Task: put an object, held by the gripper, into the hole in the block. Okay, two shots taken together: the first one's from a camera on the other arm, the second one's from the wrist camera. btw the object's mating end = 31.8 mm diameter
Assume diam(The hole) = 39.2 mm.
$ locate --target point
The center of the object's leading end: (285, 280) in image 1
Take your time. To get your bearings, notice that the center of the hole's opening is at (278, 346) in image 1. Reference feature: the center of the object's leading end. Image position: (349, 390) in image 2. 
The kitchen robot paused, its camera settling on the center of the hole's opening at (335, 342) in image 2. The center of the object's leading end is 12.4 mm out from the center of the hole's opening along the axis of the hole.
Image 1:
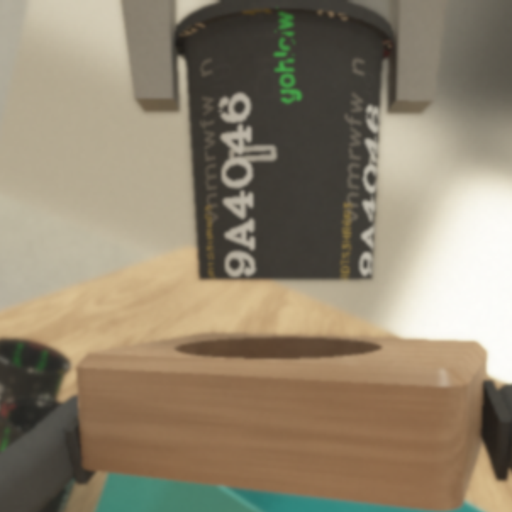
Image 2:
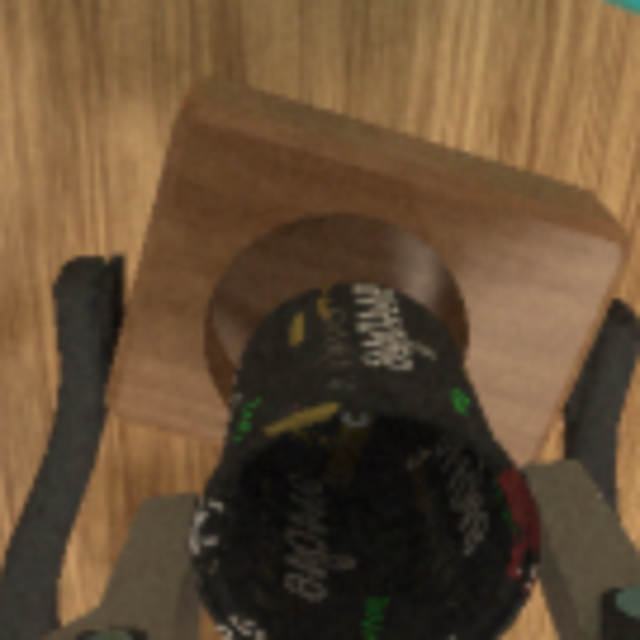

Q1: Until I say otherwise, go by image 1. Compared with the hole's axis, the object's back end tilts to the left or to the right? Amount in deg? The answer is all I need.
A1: 0°
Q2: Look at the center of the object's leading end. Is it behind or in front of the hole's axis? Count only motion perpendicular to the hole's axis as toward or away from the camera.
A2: in front
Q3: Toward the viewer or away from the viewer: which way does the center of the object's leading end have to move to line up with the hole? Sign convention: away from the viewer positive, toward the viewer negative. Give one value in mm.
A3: 2.0
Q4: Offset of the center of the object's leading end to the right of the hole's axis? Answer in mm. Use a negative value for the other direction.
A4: 1.4
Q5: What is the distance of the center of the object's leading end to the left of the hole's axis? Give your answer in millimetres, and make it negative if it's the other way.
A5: -1.4
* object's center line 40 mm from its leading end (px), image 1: (284, 43)
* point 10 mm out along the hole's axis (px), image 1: (278, 293)
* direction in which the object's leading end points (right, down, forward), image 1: [0.00, 0.98, 0.19]
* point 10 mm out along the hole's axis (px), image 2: (338, 370)
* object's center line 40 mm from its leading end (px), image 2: (365, 554)
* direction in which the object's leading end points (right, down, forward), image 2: [0.01, -0.43, 0.90]
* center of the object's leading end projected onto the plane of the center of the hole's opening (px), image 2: (346, 353)
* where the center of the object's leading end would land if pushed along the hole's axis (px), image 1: (286, 347)
